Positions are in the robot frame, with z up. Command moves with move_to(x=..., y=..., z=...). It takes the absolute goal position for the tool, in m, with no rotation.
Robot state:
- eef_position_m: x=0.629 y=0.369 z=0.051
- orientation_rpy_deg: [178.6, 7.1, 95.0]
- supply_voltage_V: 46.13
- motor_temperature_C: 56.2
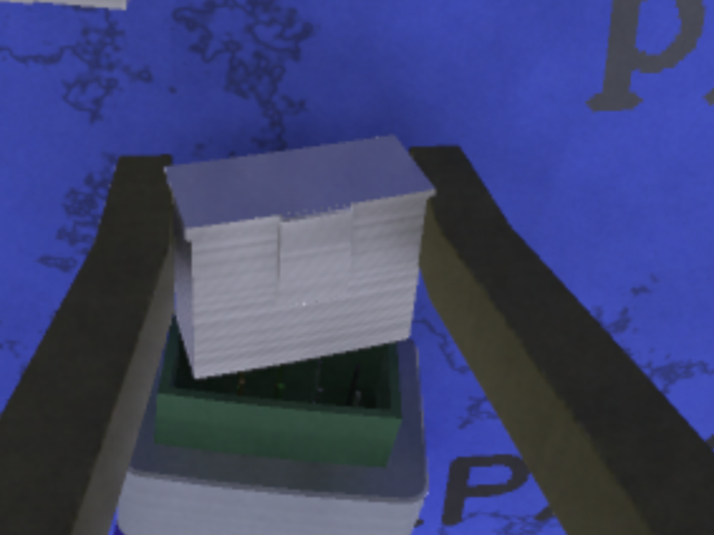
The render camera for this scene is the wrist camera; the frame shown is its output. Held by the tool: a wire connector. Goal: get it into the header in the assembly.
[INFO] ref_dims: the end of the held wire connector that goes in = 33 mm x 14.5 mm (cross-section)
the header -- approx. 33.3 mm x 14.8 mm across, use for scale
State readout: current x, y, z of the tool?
x=0.629 y=0.369 z=0.051
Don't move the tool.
move_to(x=0.629, y=0.369, z=0.051)
